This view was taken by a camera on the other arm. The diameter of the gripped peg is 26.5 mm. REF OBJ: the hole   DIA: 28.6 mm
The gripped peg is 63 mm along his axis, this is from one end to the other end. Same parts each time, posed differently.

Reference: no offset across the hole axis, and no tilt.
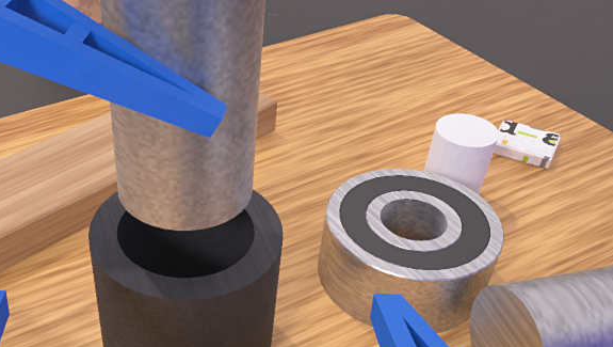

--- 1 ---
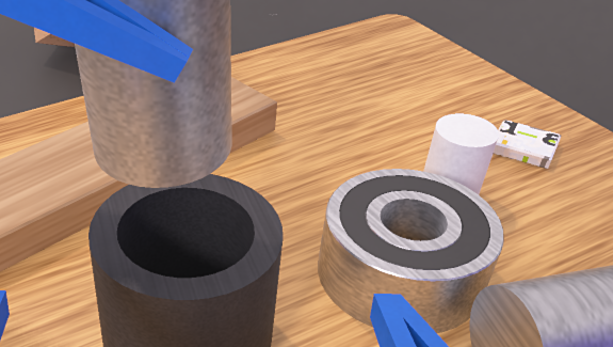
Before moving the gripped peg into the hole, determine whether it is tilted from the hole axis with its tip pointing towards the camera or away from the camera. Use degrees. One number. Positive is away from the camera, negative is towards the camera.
1

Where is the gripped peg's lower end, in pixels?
(162,144)

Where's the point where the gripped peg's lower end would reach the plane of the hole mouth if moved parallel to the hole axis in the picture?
(165,222)

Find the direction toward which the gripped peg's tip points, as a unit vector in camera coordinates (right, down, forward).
[0.05, 0.71, 0.70]
